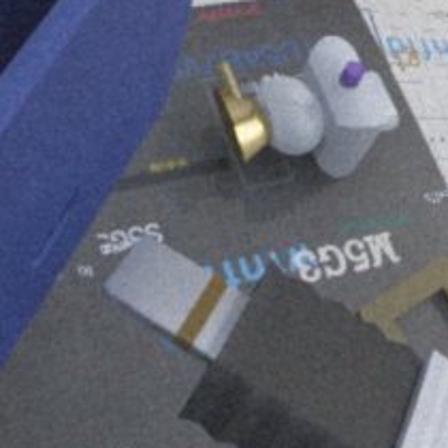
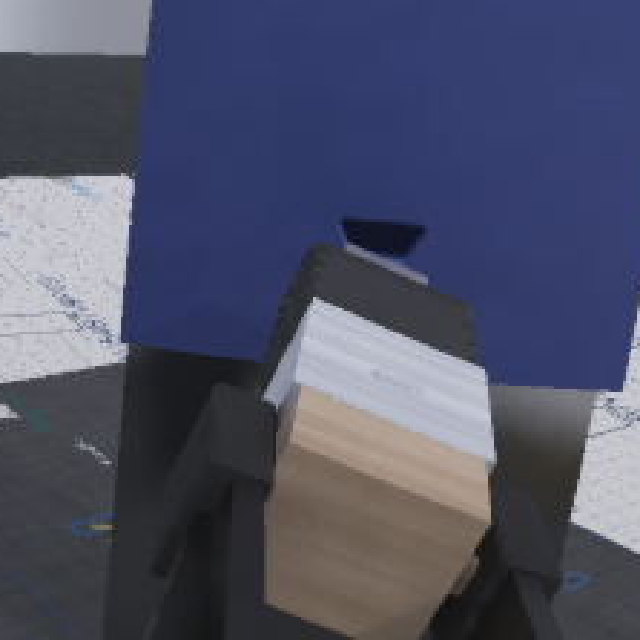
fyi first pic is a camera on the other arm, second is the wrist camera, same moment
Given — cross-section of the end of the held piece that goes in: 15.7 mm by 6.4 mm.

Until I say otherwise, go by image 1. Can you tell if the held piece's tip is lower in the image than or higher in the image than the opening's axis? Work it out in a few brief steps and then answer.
Tip at [119, 270], opening at [56, 229]
Gap along the axis ≈ 12.3 mm
Pushed straight in, it lands at [55, 235]
Its miss has a component of 6.7 px down in the image
Scale that way ≈ 5.93 px/mm
Offset = 6.7 / 5.93 = 1.1 mm
=> lower
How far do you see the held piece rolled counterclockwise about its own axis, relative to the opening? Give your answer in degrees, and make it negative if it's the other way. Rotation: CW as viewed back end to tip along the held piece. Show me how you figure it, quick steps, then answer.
Across its tip, its midline runs from [98, 297] to [138, 244]
Matched to the opening, that would run from [96, 304] to [141, 237]
So it's rolled about 18° clockwise
=> -18
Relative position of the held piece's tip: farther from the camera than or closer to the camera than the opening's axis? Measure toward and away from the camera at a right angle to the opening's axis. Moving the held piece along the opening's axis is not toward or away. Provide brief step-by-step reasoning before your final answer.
Image 1: tip at [119, 270], opening at [56, 229]
Image 2: tip at [380, 273], opening at [381, 241]
Let g be the gap along the axis, d the offset away from image 1's camera, and s the offset downward in image 1
s ≈ 1.1 mm
In image 1 it looks 12.5 mm out along the axis: 0.98 g + 0.18 d = 12.5
In image 2 it looks 5.9 mm out along the axis: 0.31 g + 0.93 d + 0.2 s = 5.9
Solving: g = 12.4 mm, d = 2.0 mm
=> farther
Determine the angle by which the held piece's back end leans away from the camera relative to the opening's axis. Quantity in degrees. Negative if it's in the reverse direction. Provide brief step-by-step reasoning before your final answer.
If it were straight, the held piece would be seen about 85° from end-on
It's seen about 84° from end-on
Its back end leans 85 - 84 = 1° closer to the camera, so its tip points farther from the camera
=> -1
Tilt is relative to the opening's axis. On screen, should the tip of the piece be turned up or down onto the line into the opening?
down
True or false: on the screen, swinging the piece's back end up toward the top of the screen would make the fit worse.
False
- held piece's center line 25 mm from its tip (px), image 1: [246, 349]
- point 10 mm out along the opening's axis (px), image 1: [108, 257]
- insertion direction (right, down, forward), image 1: [-0.86, -0.48, 0.18]
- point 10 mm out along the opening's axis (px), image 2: [382, 258]
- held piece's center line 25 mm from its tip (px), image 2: [375, 324]
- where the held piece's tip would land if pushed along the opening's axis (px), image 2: [378, 252]
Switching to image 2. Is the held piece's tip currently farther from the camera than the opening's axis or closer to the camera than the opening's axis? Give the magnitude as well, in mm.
2.2 mm farther
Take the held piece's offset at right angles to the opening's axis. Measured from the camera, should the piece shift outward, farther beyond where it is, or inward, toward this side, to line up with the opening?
Inward
